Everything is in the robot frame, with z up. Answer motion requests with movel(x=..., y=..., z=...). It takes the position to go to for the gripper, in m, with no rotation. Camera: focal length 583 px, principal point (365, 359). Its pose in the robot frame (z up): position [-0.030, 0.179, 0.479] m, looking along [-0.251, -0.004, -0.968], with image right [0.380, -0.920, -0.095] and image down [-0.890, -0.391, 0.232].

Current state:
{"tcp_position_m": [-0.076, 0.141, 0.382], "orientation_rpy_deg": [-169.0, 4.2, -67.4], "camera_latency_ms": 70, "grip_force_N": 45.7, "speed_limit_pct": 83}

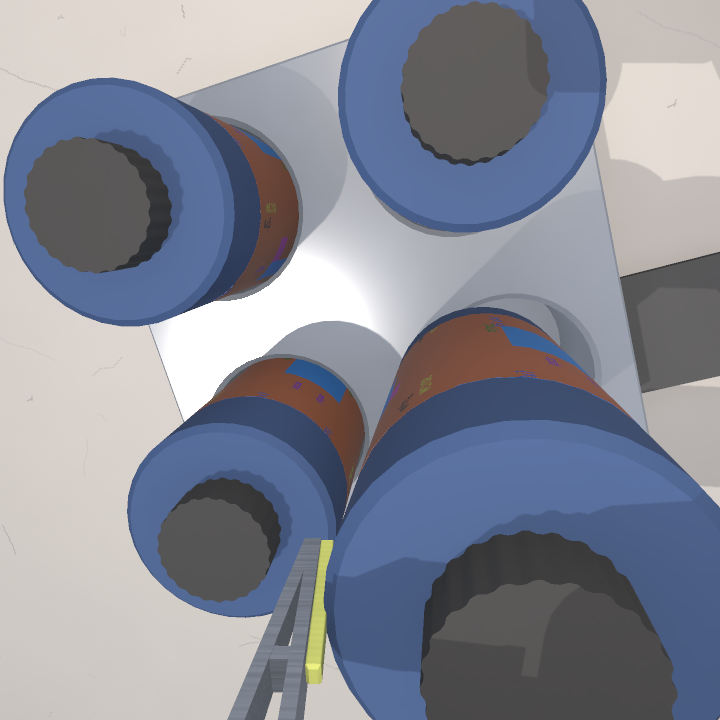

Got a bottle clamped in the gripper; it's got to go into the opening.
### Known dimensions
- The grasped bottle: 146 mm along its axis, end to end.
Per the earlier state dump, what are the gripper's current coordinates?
[-0.076, 0.141, 0.382]

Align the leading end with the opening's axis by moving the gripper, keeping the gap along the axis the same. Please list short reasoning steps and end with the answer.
Now at [-0.076, 0.141, 0.382]
Move by [0.005, -0.011, 0.000]
x: -0.076 + 0.005 = -0.071
y: 0.141 - 0.011 = 0.130
z: 0.382 + 0.000 = 0.382
Final answer: movel(x=-0.071, y=0.130, z=0.382)
